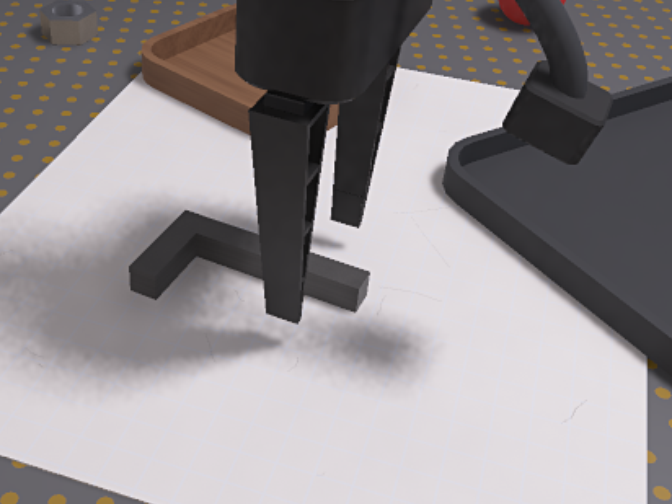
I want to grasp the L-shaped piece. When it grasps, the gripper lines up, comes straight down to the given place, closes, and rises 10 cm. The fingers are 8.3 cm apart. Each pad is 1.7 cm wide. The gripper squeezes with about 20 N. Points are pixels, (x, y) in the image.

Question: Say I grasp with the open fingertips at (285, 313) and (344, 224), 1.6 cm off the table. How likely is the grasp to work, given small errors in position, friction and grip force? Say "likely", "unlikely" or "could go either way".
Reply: could go either way
